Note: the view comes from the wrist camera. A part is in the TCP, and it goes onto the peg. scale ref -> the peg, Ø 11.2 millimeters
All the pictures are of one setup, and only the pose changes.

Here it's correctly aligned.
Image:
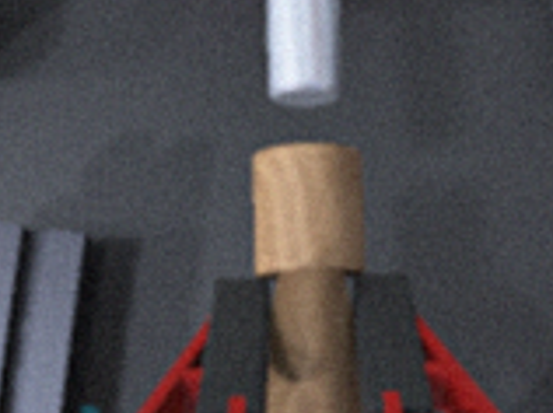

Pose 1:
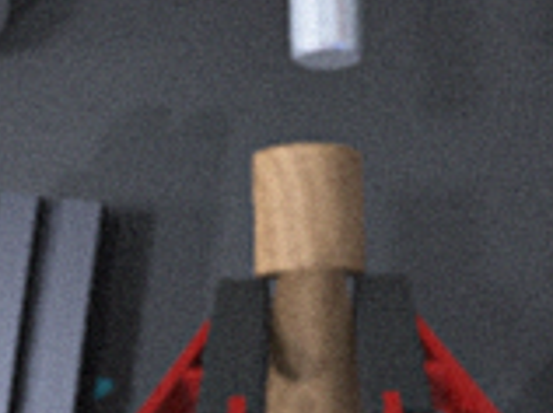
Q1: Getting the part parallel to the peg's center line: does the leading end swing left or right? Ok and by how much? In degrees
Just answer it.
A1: 0.0°
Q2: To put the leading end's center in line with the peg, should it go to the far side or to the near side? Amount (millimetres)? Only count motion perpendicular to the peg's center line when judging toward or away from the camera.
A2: Near side, 2 mm
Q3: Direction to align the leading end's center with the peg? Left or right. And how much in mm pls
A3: Right, 4 mm
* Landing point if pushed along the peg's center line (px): [305, 63]
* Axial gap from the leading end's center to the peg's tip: 15 mm

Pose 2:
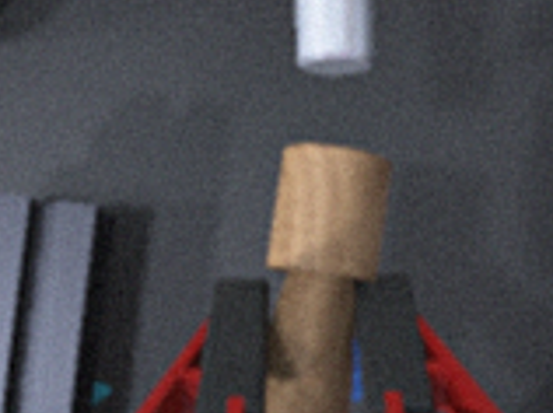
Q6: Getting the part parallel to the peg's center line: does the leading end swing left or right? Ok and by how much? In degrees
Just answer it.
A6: Left, 9.9°
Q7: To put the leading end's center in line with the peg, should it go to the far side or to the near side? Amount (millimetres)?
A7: Near side, 10 mm
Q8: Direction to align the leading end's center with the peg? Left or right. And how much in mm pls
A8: 0 mm
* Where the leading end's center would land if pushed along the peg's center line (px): [335, 83]
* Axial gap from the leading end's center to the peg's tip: 11 mm

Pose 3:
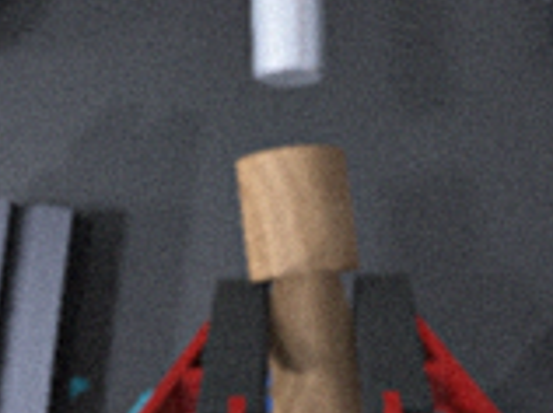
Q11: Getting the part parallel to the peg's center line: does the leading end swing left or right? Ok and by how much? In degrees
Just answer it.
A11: Right, 5.6°
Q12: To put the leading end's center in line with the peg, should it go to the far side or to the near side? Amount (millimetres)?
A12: 0 mm
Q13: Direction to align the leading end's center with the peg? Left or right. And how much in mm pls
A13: 0 mm
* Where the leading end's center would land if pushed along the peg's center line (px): [288, 78]
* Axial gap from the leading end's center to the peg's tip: 12 mm

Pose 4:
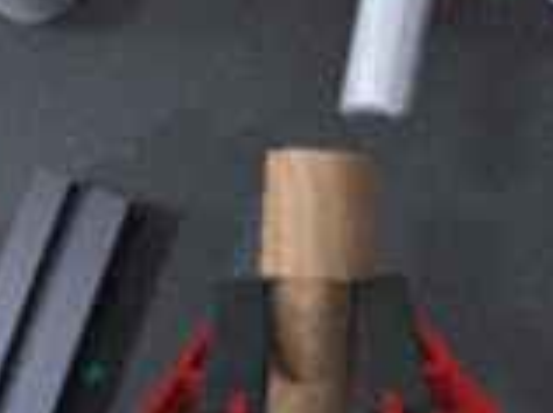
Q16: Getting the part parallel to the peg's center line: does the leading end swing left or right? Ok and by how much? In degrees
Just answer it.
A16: Right, 7.9°
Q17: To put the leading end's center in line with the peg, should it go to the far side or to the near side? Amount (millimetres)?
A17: Far side, 4 mm
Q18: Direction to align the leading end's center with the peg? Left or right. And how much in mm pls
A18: Right, 7 mm
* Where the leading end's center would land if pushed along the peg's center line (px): [332, 103]
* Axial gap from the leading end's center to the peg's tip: 8 mm

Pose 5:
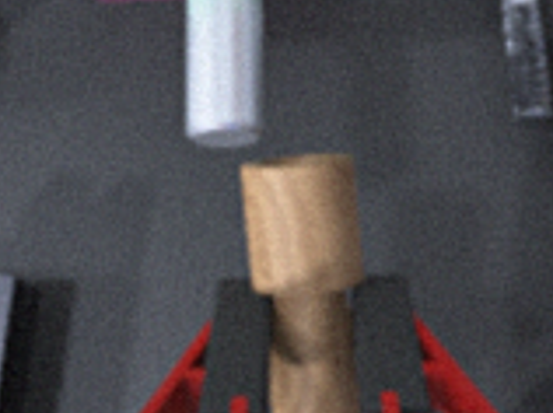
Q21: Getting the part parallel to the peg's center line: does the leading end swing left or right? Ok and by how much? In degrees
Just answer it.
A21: Right, 4.5°
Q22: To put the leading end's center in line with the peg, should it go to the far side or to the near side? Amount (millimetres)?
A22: 0 mm
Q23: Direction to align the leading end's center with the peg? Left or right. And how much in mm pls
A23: Left, 10 mm
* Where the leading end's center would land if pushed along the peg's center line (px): [296, 136]
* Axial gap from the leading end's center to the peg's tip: 4 mm
